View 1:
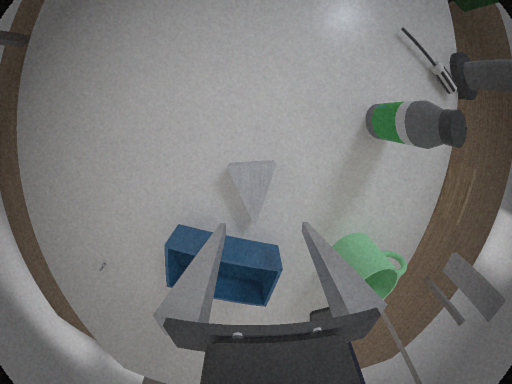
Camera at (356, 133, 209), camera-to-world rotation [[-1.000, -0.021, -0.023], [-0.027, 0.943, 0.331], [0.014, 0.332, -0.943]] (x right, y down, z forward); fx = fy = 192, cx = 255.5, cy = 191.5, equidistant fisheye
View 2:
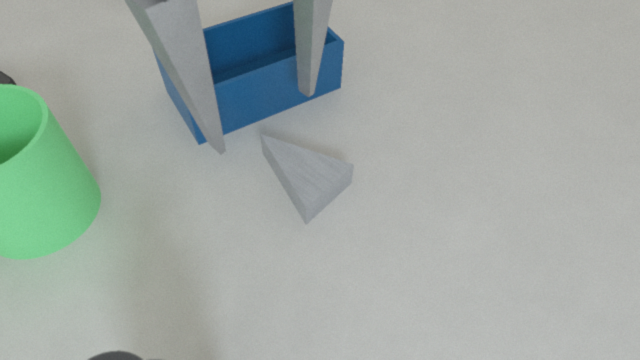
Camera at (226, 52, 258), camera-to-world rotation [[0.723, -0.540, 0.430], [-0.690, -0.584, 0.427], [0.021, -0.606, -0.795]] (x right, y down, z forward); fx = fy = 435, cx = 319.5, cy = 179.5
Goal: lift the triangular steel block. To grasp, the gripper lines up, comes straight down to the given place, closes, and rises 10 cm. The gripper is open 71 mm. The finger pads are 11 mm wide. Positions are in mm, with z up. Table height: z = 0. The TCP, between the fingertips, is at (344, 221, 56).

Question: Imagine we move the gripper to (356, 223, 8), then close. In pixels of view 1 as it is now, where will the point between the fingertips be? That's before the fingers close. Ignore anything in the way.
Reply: (251, 207)

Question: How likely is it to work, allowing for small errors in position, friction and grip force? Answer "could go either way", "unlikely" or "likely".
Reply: likely
